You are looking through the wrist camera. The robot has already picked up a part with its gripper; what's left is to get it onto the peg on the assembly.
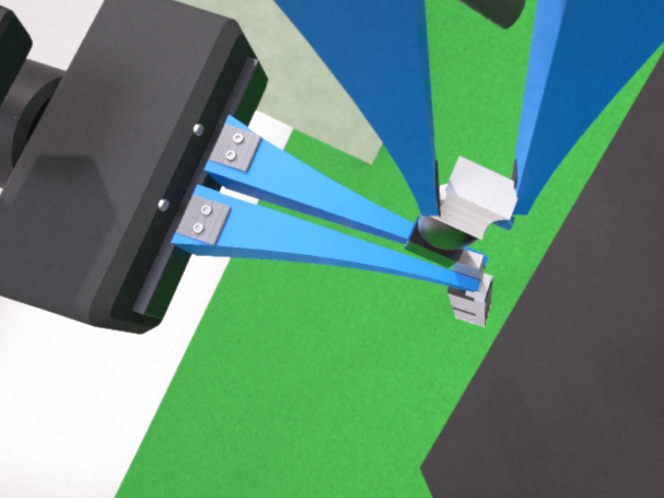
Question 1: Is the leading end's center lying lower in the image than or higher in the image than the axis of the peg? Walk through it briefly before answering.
Leading end at (433, 242), peg at (467, 257)
Gap along the axis ≈ 6.5 mm
Pushed straight on, it lands at (434, 246)
Its miss has a component of 11.2 px toward the top of the picture
Scale that way ≈ 2.46 px/mm
Offset = 11.2 / 2.46 = 4.6 mm
Answer: Higher

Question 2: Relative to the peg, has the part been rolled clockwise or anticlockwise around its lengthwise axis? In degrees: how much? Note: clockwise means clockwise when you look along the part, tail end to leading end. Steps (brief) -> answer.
Across its leading end, its midline runs from (409, 232) to (456, 252)
Matched to the peg, that would run from (409, 234) to (456, 251)
So it's rolled about 4° clockwise
Answer: Clockwise, 4 degrees

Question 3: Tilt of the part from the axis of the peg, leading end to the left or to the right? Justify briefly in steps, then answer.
Leading end at (433, 242)
50 mm back along its center line: (460, 213)
If it were straight, that would be at (420, 202)
The difference has a component of 39.3 px to the right
At about 3.23 px/mm, that's 39.3 / 3.23 = 12.2 mm
Its tail end leans asin(12.2 / 50) = 14° that way, so its leading end points to the left
Answer: Left

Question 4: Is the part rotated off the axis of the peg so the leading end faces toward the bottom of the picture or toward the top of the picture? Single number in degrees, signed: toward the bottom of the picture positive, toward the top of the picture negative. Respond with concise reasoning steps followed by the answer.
Leading end at (433, 242)
50 mm back along its center line: (460, 213)
If it were straight, that would be at (420, 202)
The difference has a component of 9.7 px toward the bottom of the picture
At about 3.09 px/mm, that's 9.7 / 3.09 = 3.1 mm
Its tail end leans asin(3.1 / 50) = 4° that way, so its leading end points toward the top of the picture
Answer: -4

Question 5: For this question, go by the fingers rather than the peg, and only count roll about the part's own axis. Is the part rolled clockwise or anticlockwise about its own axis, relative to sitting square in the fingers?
Clockwise

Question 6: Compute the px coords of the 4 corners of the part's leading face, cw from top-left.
(416, 216), (462, 236), (449, 269), (402, 248)

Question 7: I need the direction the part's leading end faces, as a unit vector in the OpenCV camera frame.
[-0.23, 0.19, 0.96]

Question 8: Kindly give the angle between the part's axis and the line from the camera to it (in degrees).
14 degrees

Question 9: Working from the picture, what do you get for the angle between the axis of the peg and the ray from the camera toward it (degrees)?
13 degrees

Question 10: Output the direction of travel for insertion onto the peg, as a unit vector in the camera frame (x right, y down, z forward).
[0.02, 0.25, 0.97]
